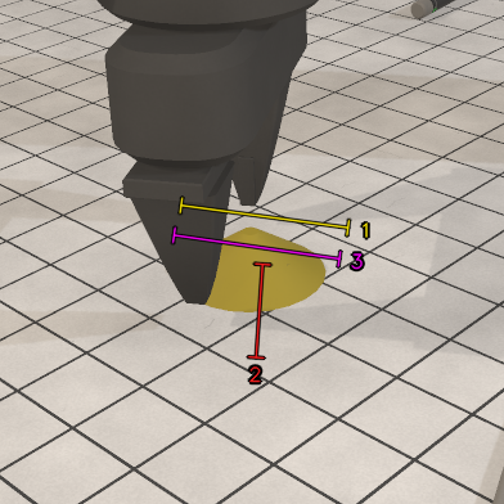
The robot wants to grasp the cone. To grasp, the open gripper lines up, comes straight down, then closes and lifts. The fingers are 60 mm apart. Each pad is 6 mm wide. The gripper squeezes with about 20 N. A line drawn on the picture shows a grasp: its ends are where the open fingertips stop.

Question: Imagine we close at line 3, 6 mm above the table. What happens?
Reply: It slips out of the fingers as they lift.
